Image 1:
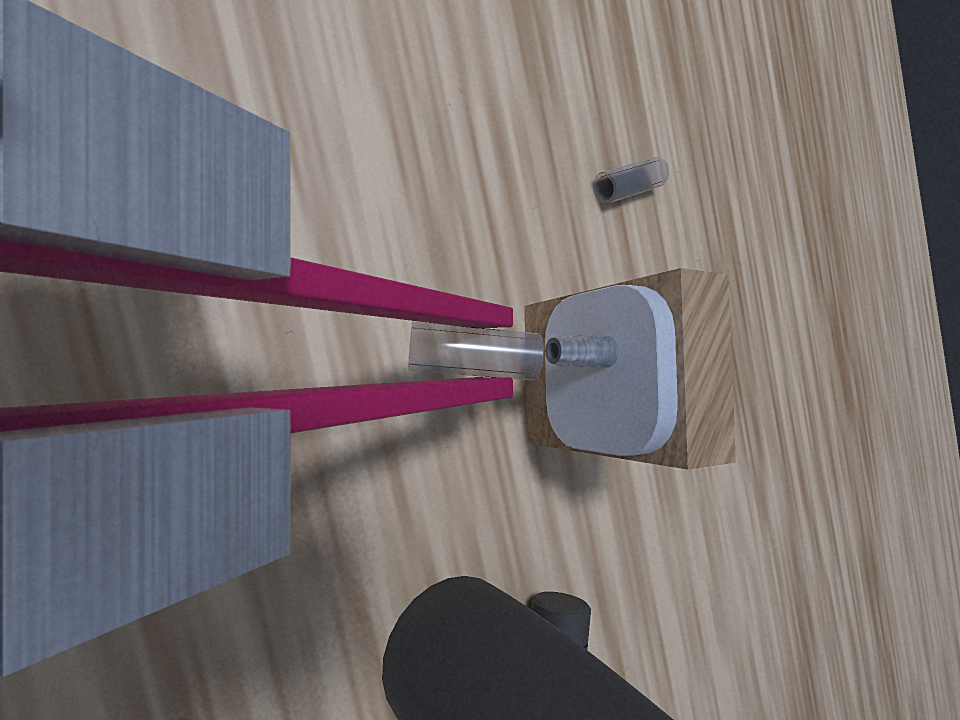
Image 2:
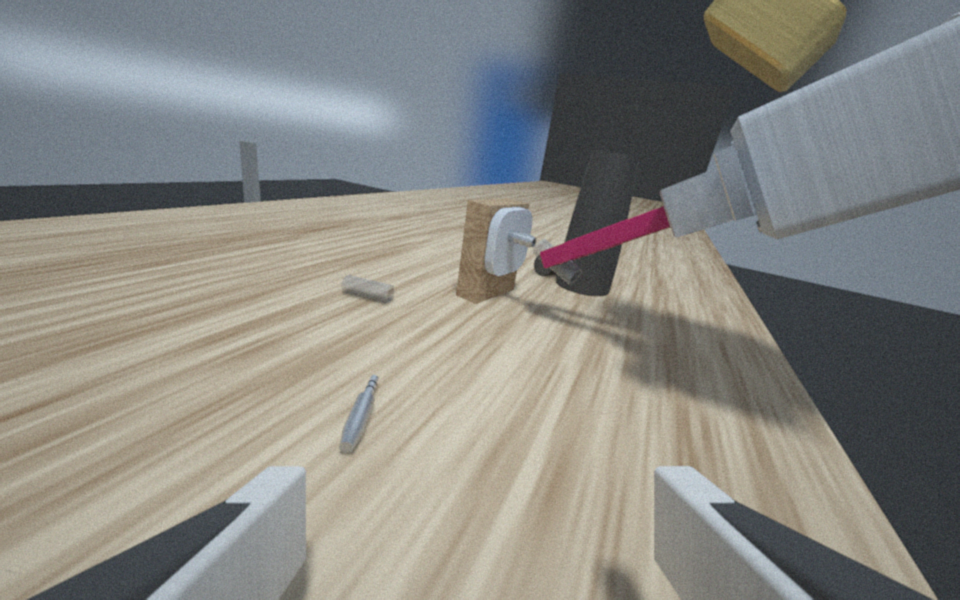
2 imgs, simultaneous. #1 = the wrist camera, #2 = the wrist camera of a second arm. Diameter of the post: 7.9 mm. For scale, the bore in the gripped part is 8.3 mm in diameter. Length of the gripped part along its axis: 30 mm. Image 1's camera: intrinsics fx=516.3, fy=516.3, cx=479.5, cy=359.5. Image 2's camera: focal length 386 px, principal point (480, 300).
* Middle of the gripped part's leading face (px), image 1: (537, 357)
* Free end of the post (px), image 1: (553, 350)
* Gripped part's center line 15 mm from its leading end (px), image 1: (474, 351)
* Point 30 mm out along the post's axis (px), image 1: (436, 348)
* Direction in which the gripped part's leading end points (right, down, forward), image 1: [0.98, 0.08, 0.16]
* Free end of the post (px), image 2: (534, 242)
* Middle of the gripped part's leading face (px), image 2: (539, 246)
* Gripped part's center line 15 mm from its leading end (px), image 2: (557, 261)
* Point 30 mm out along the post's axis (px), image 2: (579, 256)
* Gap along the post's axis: 3.3 mm
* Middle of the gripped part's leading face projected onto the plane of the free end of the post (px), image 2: (534, 245)
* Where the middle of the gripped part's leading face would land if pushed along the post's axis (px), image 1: (548, 357)

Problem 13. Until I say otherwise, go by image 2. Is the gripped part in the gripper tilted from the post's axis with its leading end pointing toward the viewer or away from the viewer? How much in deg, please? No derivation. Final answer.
1 degree away

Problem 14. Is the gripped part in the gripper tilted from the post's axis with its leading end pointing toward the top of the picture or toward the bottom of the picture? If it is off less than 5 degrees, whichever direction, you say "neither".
Up

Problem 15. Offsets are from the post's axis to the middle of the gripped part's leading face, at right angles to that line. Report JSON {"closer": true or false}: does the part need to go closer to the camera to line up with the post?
{"closer": true}

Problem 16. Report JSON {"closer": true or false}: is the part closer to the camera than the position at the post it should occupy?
{"closer": false}

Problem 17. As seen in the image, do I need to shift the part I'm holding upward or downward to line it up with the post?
upward

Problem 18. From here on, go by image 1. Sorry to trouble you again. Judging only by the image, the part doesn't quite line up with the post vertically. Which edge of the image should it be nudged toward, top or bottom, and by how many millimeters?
Top, 1.5 mm

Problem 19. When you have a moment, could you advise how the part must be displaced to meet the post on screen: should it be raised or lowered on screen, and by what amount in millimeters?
Raised, 1.5 mm
